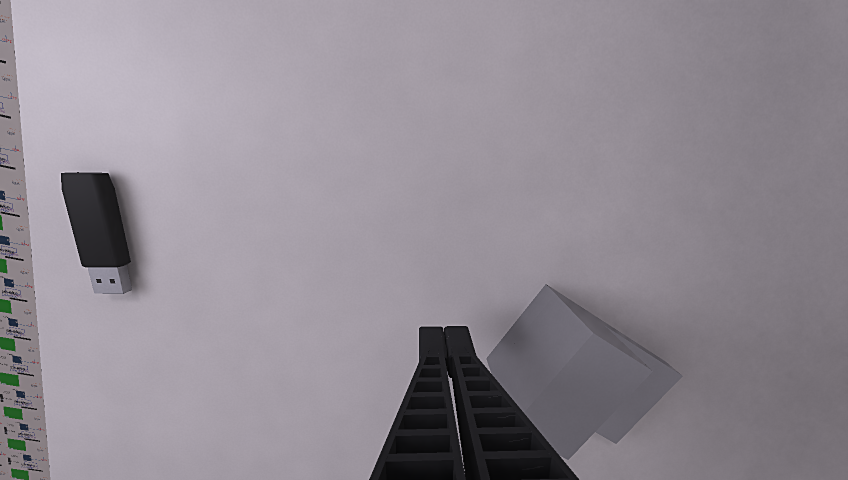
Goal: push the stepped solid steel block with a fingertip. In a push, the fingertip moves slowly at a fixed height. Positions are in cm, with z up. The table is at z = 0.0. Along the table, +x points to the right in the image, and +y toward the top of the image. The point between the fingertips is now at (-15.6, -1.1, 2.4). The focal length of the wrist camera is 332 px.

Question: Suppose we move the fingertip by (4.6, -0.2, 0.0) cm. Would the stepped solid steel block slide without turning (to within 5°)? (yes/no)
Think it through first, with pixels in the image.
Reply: The push goes from (443, 336) to (564, 339).
In the image, it goes mostly right.
The center of mass is at (572, 369). Projected to the push's height, it's at (581, 382).
The push's line passes above the center of mass.
Pushing right, above the center of mass, turns it clockwise.
Answer: no

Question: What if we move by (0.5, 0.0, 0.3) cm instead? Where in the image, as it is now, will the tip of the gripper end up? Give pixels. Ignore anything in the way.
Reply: (457, 340)
